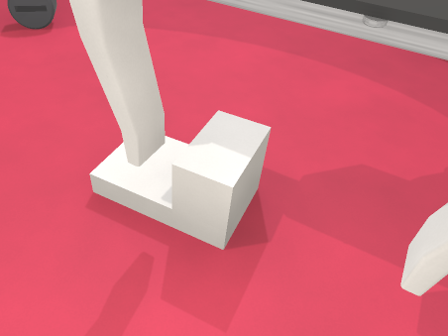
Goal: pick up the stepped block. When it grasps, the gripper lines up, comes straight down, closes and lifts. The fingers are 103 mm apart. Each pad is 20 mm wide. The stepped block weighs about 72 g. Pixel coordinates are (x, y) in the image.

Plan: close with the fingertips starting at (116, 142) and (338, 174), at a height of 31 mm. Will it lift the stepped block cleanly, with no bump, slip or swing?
Yes
